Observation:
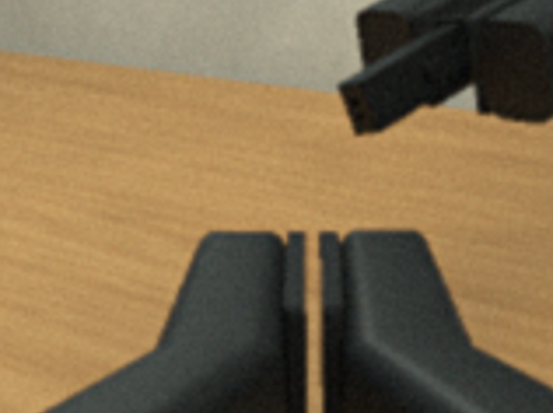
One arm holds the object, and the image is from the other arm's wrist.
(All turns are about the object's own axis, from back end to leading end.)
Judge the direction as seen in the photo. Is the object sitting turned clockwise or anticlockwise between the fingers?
Anticlockwise
